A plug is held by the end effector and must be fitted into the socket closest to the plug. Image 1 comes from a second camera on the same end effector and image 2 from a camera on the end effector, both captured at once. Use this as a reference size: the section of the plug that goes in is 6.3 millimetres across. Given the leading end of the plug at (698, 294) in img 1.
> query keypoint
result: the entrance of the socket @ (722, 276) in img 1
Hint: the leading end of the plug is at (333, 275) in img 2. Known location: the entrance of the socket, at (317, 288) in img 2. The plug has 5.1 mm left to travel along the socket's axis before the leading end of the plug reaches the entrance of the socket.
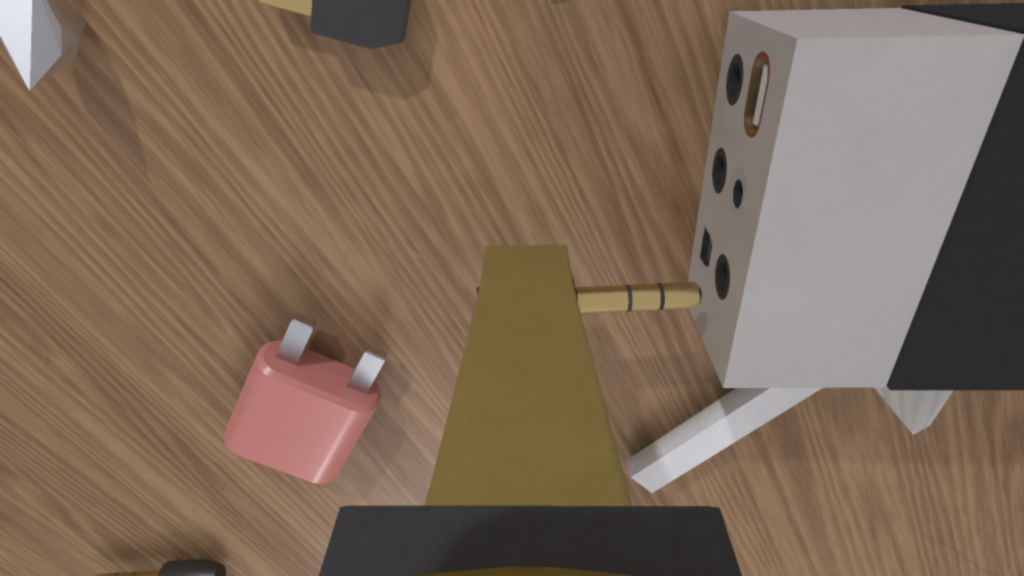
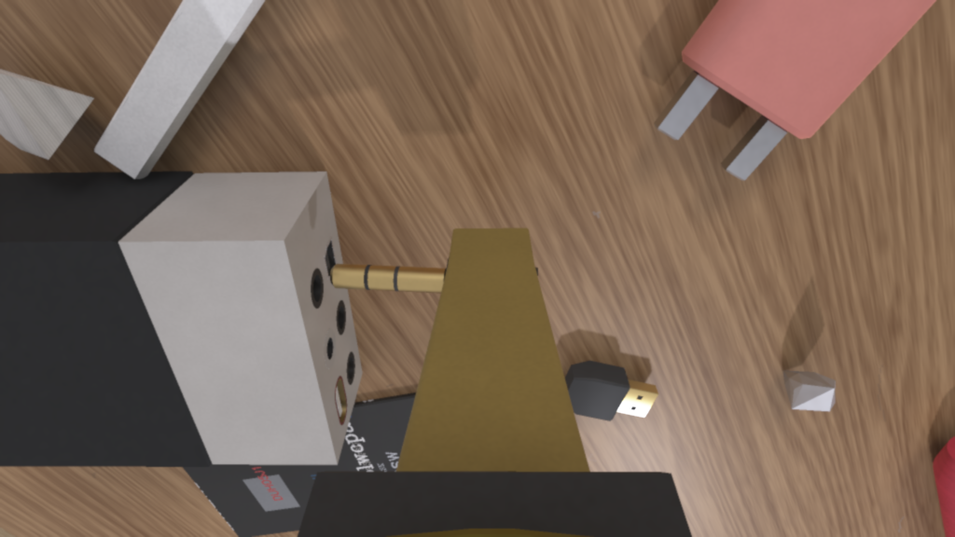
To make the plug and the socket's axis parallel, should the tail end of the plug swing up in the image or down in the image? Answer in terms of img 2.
Up
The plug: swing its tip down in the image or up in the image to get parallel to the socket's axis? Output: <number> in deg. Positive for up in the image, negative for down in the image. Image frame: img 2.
-3
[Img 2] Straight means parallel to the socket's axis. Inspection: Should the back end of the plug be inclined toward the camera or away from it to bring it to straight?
The back end should be inclined 4° away from the camera.
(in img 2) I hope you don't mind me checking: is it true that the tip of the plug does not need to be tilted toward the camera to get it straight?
No
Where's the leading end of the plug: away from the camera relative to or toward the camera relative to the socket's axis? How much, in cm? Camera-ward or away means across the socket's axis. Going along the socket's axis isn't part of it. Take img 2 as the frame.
Toward, 0.3 cm
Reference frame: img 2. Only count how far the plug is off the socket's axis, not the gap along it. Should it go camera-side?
No.
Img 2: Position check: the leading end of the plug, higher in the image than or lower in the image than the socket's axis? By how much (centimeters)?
Higher, 0.3 cm
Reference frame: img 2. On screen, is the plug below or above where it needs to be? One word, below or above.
above
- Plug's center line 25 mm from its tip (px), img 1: (593, 299)
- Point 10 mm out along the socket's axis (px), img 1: (678, 277)
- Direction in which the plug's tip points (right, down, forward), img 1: [1.00, -0.05, 0.05]
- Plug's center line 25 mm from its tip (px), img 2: (429, 280)
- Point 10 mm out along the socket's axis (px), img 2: (355, 288)
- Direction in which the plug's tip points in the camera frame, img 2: [-0.99, -0.04, 0.10]
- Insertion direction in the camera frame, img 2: [-1.00, 0.01, 0.03]
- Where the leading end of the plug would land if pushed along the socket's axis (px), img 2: (313, 275)
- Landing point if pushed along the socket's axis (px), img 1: (720, 294)
